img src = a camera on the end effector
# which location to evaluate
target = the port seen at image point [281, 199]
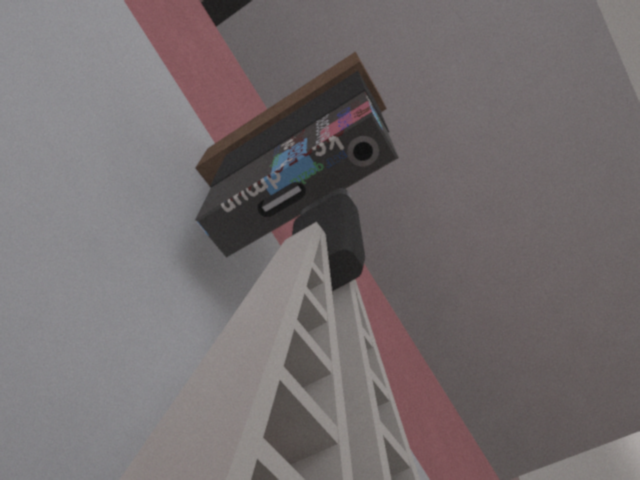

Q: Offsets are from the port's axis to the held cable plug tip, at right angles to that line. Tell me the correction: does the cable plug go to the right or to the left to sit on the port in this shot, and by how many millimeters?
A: To the left, 15 millimeters

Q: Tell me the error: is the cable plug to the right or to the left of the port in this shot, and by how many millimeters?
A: To the right, 15 millimeters

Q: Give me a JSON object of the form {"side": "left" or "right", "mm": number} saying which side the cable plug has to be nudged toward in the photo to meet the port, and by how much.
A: {"side": "left", "mm": 15}

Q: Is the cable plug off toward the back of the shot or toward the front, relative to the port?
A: Toward the front
